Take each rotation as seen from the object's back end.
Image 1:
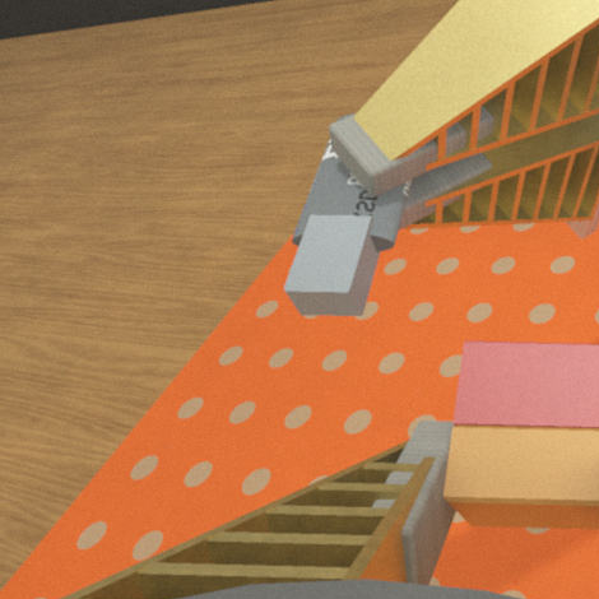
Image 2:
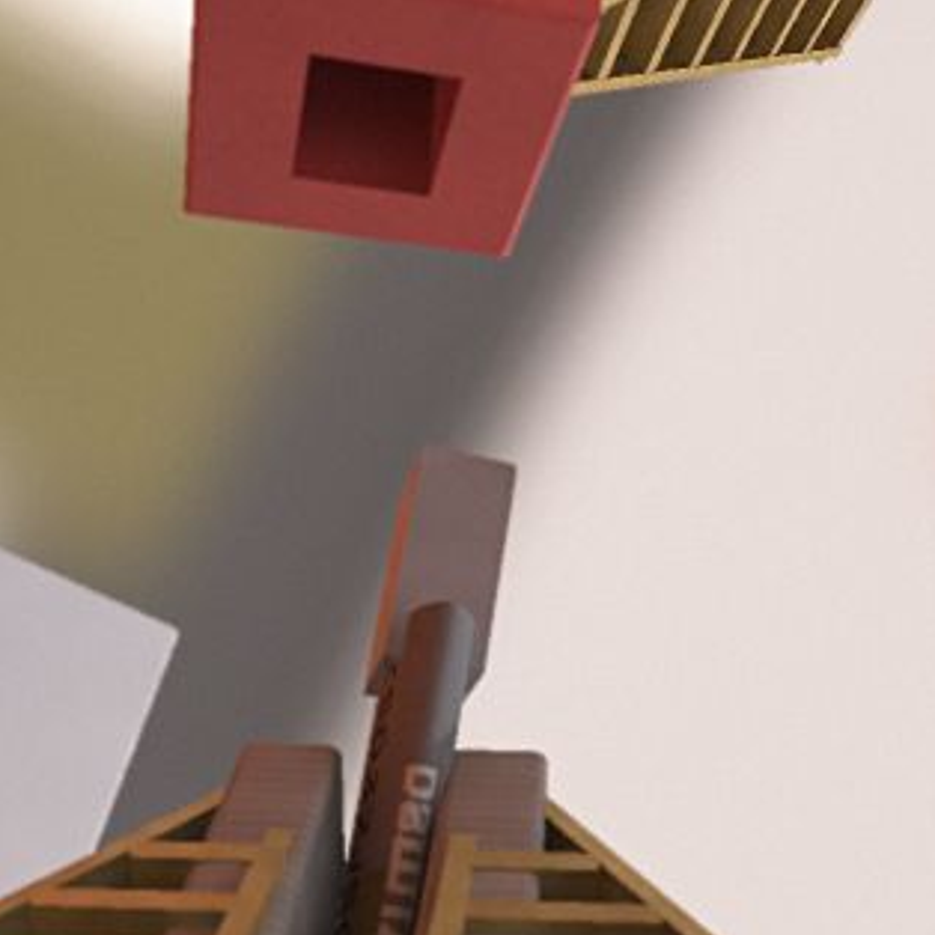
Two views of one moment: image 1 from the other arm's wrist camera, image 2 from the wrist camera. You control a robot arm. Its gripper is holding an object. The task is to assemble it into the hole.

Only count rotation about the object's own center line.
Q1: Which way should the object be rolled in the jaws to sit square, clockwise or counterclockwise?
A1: counterclockwise
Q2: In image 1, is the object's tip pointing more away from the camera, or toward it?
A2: toward
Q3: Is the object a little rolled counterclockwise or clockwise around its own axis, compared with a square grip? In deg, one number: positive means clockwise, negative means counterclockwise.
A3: 14
